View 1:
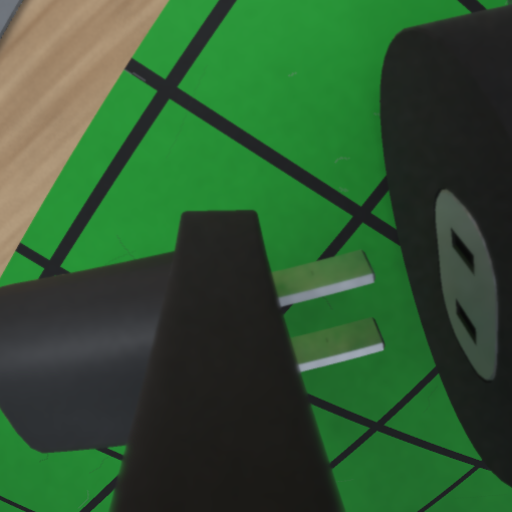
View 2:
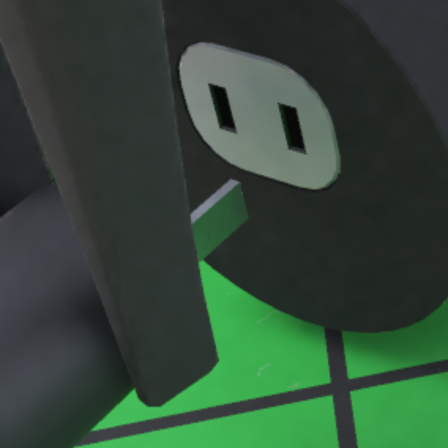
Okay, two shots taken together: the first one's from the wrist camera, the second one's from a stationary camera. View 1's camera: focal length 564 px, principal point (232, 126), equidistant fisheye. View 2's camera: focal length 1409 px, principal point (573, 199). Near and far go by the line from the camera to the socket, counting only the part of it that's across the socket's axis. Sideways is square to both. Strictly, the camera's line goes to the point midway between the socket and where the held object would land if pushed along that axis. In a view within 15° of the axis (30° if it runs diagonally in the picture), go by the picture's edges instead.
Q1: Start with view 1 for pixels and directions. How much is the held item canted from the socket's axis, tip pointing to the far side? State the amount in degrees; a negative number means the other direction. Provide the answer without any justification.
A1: 0
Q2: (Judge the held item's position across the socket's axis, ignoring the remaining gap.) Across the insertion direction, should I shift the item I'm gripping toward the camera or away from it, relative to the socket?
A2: I should shift it toward the camera.
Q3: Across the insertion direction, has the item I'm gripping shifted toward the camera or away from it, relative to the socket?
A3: It has shifted away from the camera.
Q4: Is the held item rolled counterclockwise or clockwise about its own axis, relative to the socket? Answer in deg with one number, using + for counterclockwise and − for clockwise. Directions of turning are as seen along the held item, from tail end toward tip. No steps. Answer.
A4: -1
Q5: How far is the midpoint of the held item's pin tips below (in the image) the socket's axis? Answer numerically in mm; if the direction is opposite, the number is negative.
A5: -2.0
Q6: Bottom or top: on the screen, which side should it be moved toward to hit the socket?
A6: bottom
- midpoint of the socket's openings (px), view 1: (464, 287)
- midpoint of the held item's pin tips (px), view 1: (375, 300)
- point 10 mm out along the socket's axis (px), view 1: (398, 308)
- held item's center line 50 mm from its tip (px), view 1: (48, 367)
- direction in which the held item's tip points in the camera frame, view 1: [0.97, -0.24, -0.04]
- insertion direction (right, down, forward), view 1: [0.97, -0.24, -0.04]
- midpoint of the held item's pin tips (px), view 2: (205, 185)
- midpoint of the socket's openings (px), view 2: (257, 118)
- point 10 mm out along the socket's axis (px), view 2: (211, 156)
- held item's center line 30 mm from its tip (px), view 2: (47, 319)
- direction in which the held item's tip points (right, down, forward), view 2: [0.48, -0.56, 0.67]
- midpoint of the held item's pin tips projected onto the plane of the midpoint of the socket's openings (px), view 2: (261, 137)
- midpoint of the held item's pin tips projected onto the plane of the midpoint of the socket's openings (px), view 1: (456, 276)
